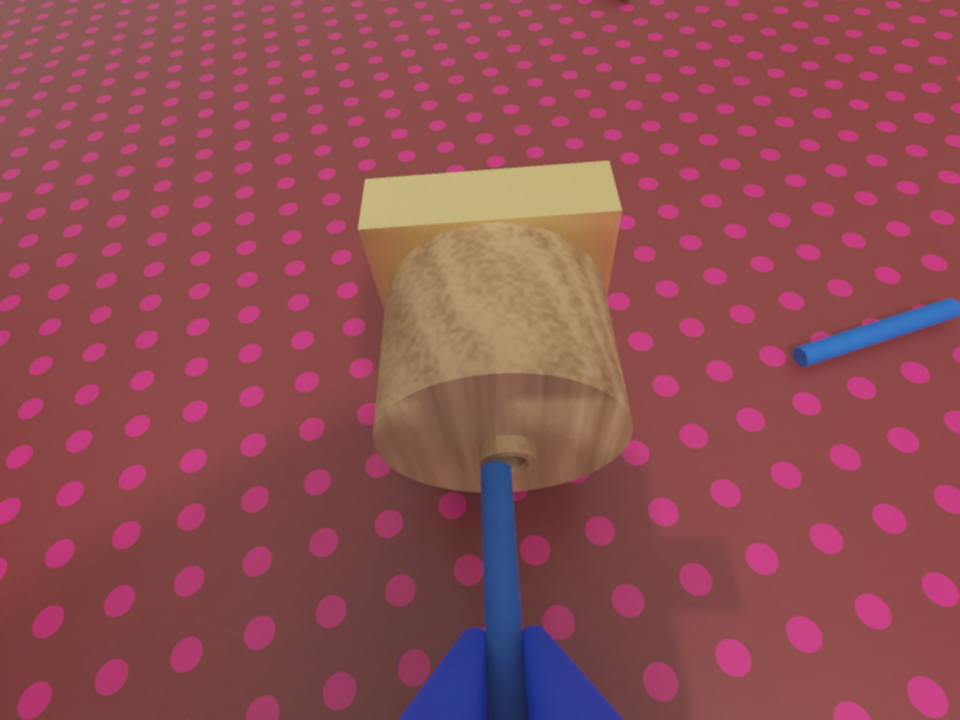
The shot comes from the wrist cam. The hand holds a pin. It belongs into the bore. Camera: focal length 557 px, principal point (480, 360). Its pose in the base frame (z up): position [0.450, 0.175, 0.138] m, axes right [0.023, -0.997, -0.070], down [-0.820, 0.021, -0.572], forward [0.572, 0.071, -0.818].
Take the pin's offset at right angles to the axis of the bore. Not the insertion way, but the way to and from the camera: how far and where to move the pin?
2.4 mm farther from the camera
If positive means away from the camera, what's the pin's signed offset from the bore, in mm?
-2.4 mm
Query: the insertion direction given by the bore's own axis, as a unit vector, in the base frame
[1.00, 0.05, 0.00]
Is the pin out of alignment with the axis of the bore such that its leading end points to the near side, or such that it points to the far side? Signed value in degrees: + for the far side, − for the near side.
+3.9
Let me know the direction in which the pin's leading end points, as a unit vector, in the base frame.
[1.00, 0.05, -0.07]
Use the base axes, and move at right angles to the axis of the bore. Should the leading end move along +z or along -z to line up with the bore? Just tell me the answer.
-z
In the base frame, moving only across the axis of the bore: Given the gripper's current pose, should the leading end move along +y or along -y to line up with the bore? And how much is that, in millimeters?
2.5 mm -y
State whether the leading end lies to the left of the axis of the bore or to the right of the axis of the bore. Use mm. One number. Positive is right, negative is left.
-2.5
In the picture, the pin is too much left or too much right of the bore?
Too much left
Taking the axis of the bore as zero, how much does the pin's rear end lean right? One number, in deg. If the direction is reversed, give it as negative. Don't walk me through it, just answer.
+0.2
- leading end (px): (495, 467)
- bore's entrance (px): (508, 464)
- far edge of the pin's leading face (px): (496, 474)
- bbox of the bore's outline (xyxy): [491, 457, 525, 471]
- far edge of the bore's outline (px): (508, 471)
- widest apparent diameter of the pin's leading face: 31 px
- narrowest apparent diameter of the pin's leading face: 15 px
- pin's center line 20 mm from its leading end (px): (500, 570)
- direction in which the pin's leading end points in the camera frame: [-0.03, -0.78, 0.63]
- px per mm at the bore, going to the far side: 2.1
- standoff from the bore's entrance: 1.6 mm
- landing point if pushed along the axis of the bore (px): (495, 460)
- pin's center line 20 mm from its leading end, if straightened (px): (500, 573)
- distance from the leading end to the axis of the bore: 3.5 mm
